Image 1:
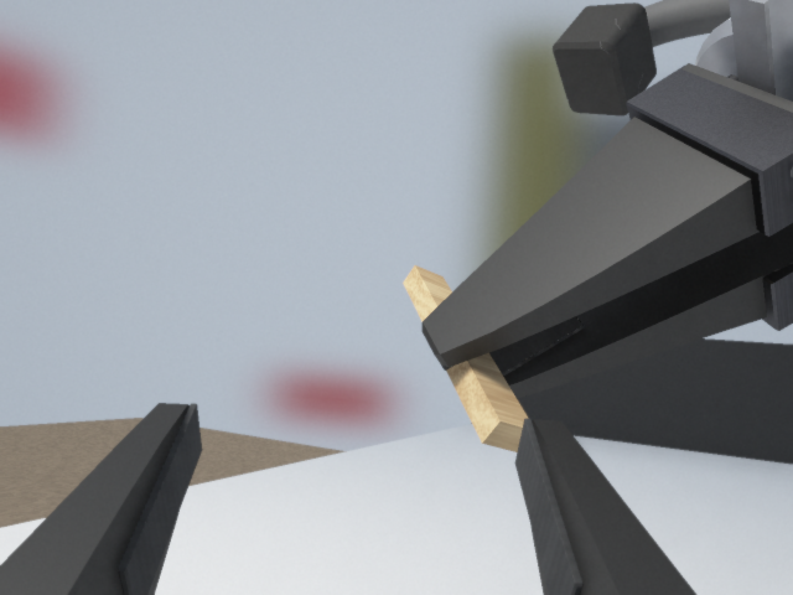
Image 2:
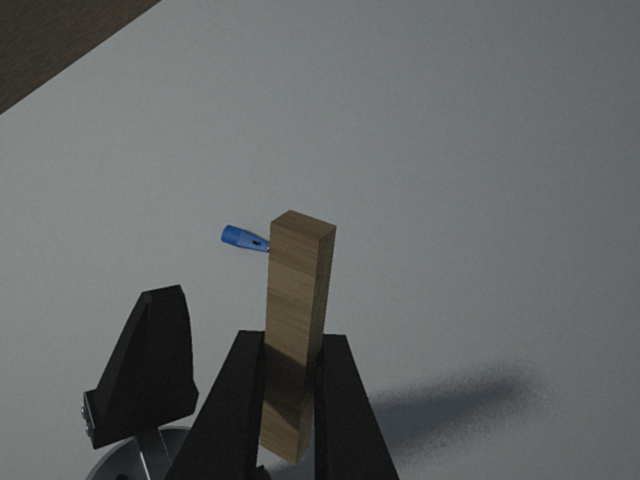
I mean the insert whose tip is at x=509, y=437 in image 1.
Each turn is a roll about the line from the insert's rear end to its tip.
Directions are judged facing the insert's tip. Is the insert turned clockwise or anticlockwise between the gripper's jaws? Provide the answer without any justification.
anticlockwise

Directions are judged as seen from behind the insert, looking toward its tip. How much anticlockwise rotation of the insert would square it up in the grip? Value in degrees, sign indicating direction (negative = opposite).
30

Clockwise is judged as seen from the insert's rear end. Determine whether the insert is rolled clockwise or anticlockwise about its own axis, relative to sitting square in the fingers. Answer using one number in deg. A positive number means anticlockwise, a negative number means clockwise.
-30
